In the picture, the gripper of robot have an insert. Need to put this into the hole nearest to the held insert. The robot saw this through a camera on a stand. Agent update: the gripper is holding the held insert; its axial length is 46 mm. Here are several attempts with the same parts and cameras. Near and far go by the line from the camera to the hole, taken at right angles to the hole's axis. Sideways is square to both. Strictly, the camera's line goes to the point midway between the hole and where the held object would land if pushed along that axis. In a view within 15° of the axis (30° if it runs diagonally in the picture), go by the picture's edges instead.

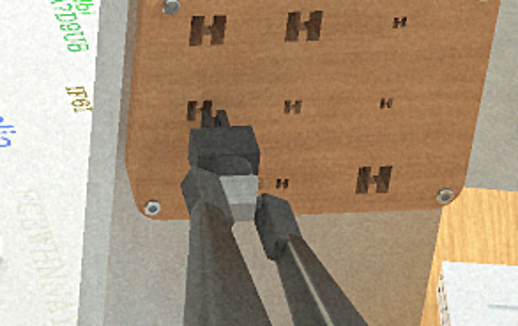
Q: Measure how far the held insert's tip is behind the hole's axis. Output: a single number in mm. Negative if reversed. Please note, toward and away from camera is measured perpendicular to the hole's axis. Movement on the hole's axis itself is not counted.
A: 3.3
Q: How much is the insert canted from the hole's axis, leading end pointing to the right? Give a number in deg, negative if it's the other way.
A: 0
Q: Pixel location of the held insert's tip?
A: [212, 119]
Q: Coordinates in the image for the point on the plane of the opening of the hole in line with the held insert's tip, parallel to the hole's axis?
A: [211, 116]
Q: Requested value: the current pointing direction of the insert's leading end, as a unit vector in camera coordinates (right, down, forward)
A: [-0.02, -0.62, 0.78]

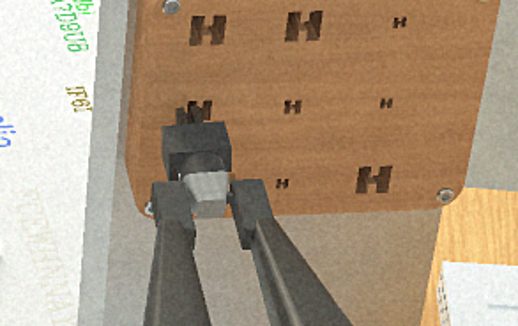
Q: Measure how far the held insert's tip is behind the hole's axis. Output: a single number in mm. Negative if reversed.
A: -1.9
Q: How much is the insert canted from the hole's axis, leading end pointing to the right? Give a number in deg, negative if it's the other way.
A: 2
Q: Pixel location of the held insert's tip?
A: [187, 116]
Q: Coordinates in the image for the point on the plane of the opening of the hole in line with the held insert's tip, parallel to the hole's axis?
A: [185, 109]
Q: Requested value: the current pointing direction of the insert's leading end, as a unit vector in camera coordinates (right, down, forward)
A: [0.00, -0.62, 0.78]

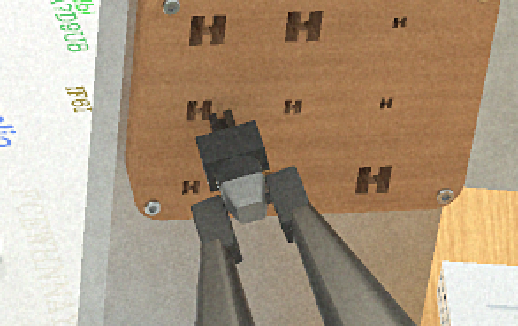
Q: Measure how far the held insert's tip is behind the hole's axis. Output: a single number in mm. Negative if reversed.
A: 5.6
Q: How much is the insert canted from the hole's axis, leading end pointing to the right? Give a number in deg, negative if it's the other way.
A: 0
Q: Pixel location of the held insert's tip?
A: [221, 120]
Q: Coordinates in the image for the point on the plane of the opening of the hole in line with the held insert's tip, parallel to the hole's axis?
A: [221, 119]
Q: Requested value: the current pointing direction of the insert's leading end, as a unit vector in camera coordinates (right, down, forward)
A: [-0.02, -0.62, 0.78]
